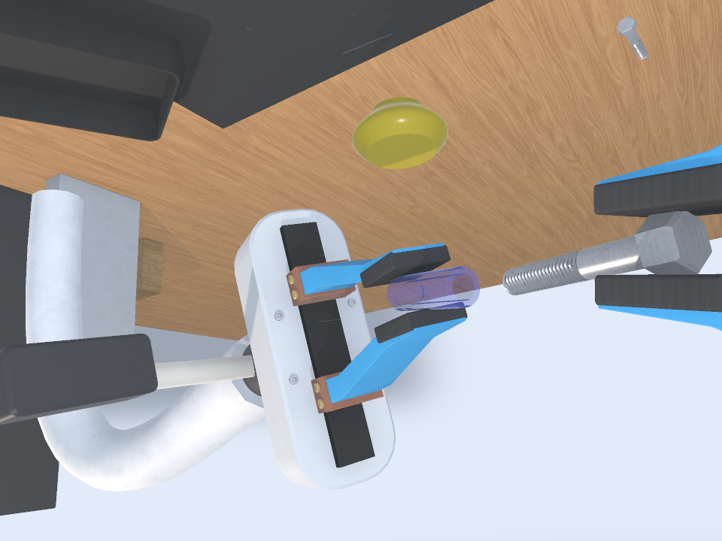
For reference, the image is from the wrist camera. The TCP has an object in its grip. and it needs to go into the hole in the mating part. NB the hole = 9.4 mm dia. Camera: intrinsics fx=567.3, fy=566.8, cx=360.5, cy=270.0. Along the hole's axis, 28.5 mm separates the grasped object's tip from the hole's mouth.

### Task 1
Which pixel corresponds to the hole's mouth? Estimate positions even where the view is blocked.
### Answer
[463, 286]
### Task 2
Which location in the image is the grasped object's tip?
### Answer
[512, 282]
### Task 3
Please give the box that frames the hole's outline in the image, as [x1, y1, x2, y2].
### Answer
[452, 273, 475, 300]
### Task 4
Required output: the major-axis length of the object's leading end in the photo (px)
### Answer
27 px
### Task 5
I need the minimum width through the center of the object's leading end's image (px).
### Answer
20 px
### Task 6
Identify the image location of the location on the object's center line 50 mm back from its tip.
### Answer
[673, 243]
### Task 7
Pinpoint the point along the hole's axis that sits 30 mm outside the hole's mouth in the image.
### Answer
[527, 280]
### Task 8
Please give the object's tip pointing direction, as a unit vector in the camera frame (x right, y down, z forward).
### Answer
[-0.44, 0.18, 0.88]
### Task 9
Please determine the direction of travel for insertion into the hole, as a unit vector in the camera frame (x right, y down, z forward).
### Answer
[-0.45, 0.09, 0.89]
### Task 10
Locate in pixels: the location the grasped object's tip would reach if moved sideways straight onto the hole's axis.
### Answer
[523, 280]
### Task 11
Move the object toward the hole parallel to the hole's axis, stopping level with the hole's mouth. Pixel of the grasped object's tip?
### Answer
[453, 288]
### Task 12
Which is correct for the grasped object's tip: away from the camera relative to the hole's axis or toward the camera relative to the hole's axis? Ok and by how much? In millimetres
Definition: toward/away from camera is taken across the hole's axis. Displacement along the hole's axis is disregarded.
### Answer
Toward, 4 mm
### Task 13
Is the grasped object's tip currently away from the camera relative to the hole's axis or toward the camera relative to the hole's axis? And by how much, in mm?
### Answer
Toward, 4 mm
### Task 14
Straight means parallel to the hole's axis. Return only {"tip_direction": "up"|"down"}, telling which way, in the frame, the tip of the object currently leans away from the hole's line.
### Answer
{"tip_direction": "down"}
